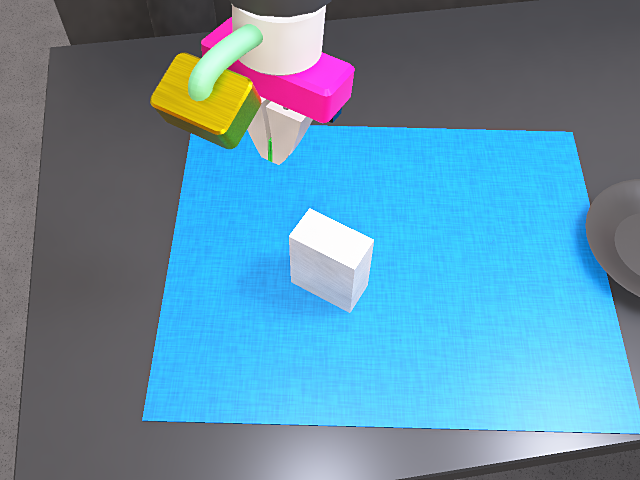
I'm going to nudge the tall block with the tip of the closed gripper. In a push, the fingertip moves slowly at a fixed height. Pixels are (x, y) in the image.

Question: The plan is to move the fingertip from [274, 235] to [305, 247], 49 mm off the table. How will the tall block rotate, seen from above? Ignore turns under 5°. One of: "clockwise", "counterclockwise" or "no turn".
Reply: no turn
